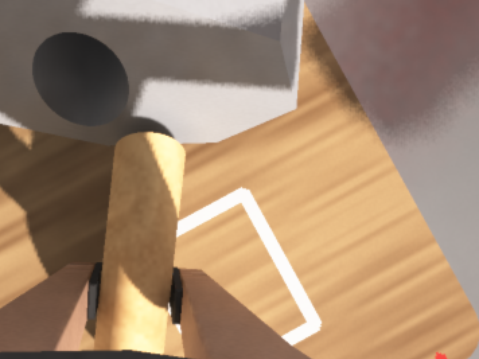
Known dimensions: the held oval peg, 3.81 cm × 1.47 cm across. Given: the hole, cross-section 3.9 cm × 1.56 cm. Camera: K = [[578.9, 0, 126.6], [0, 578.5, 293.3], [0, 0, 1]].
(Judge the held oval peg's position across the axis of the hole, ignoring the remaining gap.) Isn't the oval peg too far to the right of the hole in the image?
Yes
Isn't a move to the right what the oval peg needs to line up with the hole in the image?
No
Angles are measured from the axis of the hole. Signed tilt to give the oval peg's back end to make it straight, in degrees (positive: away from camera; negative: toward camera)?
-4°
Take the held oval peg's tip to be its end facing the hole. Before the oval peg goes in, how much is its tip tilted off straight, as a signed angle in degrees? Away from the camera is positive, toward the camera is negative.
-4°
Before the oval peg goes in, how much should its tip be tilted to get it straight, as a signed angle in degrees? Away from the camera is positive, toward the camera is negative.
+4°
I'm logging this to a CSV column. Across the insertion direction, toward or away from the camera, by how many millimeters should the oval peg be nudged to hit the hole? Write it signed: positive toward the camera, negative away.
26.0
